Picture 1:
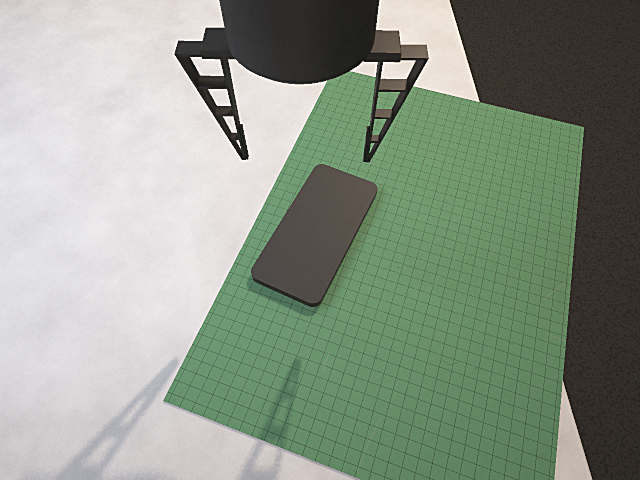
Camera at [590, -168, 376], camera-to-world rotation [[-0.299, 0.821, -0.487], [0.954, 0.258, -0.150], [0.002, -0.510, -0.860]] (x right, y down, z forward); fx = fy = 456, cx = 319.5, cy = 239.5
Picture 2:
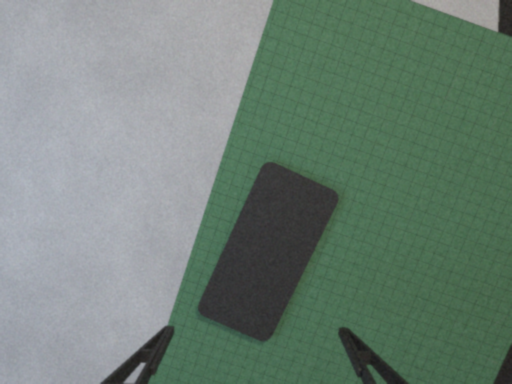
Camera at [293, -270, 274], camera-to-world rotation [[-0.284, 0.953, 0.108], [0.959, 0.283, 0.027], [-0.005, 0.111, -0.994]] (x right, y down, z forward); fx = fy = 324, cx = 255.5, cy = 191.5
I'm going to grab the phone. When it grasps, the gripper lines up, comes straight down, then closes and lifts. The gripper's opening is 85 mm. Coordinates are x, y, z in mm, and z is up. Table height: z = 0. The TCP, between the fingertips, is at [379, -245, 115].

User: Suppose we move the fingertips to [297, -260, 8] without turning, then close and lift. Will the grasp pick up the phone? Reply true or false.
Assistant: false

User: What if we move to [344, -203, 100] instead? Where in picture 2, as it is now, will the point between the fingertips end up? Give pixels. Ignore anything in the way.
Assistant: [345, 278]

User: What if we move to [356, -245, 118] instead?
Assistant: [269, 292]

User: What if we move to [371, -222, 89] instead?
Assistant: [296, 305]

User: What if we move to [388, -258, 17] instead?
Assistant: [238, 271]
